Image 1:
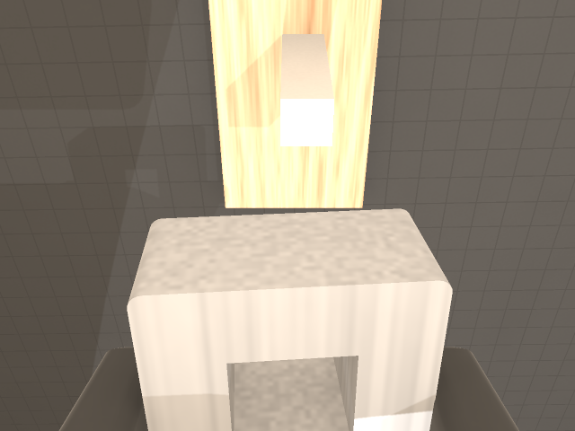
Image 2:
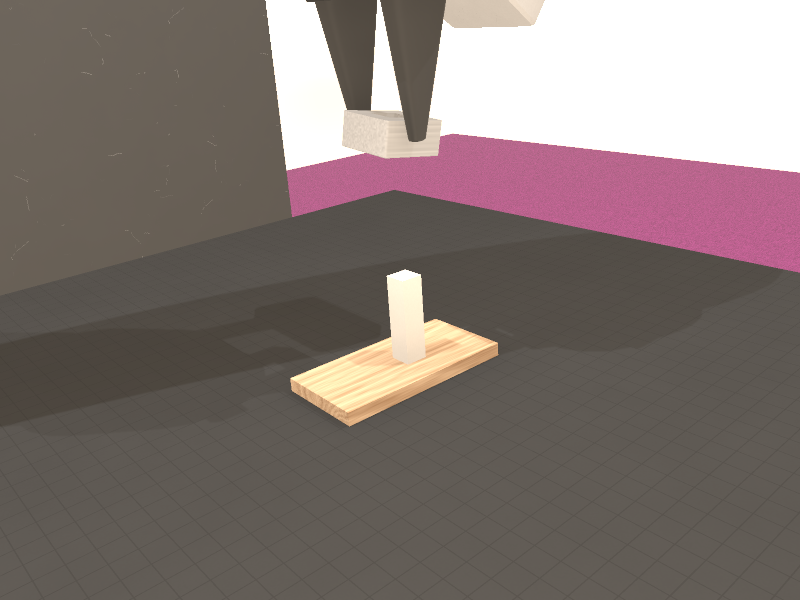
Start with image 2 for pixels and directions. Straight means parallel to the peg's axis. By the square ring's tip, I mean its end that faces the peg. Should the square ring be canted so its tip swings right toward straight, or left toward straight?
Right

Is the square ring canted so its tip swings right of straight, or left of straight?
Left

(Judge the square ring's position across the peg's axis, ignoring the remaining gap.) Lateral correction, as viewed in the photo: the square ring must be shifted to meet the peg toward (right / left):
Right

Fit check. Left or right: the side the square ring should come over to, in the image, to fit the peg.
Right

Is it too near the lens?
No

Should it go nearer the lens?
Yes
